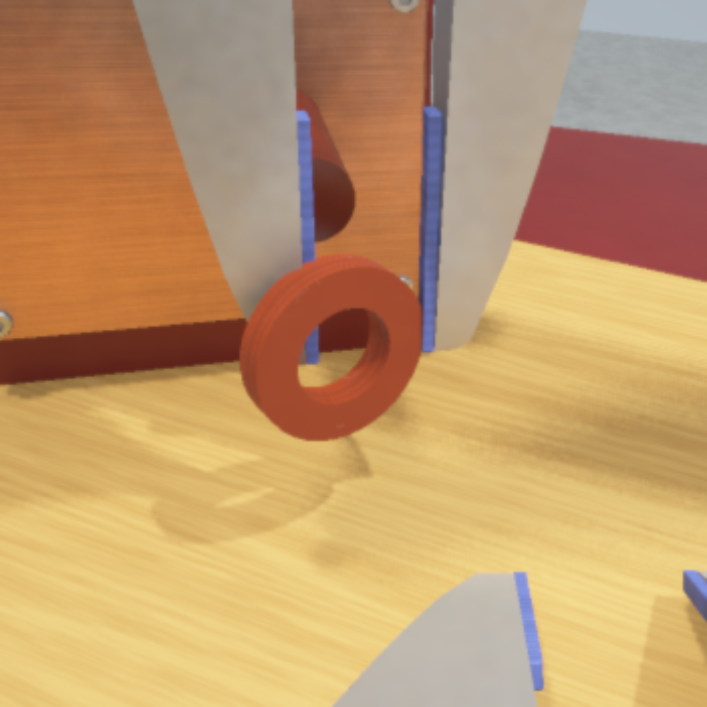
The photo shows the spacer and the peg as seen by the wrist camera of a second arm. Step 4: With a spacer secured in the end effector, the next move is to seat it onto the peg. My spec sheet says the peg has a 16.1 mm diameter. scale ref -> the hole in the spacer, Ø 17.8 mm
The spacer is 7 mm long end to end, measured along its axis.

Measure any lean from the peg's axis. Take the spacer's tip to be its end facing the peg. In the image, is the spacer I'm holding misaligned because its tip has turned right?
No
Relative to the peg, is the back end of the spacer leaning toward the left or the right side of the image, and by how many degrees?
Toward the right side, 21 degrees
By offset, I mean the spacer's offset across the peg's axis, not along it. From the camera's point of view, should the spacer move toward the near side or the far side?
Toward the near side.
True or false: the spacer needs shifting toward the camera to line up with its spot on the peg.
True
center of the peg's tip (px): (309,201)
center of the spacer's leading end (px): (326,340)
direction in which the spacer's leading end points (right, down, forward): [-0.61, -0.40, 0.68]
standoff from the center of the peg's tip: 14.7 mm
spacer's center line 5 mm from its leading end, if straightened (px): (330,355)
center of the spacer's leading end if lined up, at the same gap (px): (321,236)
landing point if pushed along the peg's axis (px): (314,300)
